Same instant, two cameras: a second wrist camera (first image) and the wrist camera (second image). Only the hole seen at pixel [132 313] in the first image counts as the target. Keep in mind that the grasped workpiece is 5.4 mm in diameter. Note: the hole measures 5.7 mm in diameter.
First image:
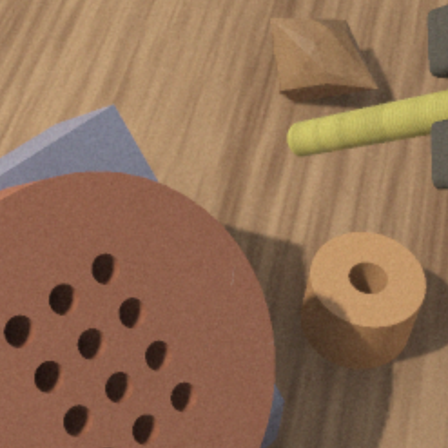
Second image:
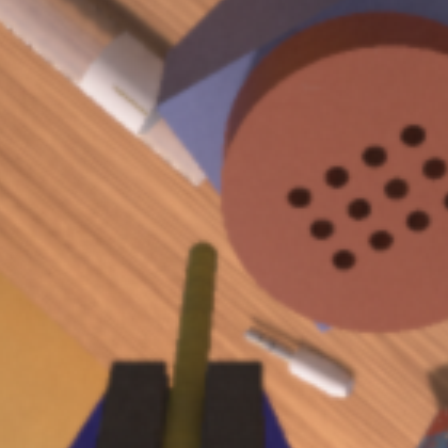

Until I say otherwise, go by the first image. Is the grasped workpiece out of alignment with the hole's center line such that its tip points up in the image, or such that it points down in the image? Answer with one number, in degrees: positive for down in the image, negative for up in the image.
0.1
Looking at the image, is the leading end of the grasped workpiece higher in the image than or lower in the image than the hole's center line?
higher
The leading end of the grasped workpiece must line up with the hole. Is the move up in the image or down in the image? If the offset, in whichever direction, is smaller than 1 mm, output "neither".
down
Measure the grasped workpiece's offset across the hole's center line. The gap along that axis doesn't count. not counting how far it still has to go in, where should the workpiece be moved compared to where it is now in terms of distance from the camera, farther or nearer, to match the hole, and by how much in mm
nearer, 11.0 mm
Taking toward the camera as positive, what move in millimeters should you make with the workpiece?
11.0 mm
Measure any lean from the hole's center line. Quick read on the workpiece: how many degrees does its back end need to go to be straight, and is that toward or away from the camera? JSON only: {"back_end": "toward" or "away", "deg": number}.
{"back_end": "toward", "deg": 3.5}
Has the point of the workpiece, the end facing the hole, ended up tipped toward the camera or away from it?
Toward the camera
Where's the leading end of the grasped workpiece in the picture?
(300, 139)
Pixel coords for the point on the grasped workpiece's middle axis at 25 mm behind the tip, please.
(419, 116)
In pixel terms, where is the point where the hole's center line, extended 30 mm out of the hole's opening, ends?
(218, 316)
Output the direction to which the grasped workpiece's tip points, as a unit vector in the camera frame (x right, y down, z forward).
[-0.61, 0.04, 0.79]
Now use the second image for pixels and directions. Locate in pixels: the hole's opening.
(336, 177)
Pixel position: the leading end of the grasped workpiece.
(203, 255)
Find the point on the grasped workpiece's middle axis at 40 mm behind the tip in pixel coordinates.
(186, 412)
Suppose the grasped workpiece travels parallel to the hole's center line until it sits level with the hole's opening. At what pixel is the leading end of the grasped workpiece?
(212, 141)
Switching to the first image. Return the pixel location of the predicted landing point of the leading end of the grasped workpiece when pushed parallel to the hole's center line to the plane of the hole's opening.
(172, 166)
